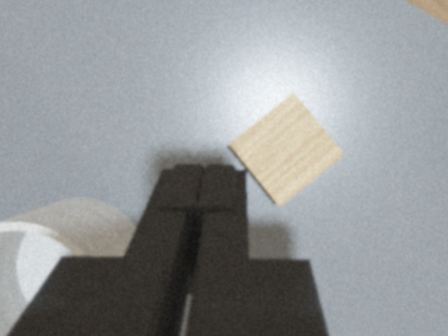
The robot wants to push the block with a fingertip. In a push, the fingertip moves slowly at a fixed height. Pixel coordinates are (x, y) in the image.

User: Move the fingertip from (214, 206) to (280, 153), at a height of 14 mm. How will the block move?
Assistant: It slides along with almost no turn.
